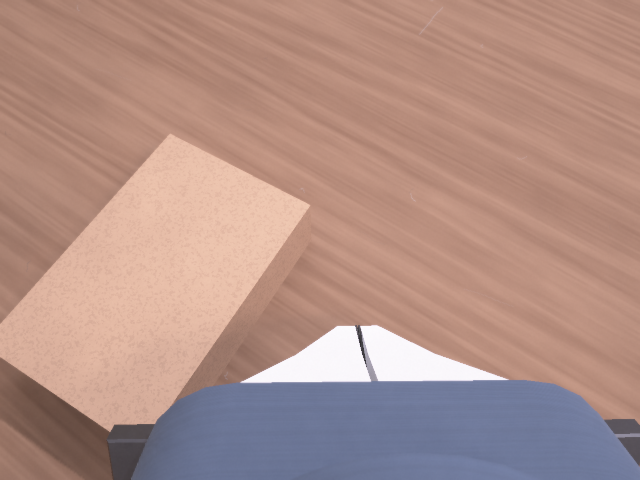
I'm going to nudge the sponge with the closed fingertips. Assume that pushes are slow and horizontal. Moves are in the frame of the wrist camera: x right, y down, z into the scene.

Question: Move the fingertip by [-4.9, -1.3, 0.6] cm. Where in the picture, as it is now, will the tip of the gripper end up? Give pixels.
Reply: [206, 291]

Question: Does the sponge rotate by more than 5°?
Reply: No

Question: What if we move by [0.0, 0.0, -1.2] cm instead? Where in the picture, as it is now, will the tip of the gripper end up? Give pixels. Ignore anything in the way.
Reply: [359, 340]

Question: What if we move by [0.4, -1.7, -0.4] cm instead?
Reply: [371, 283]
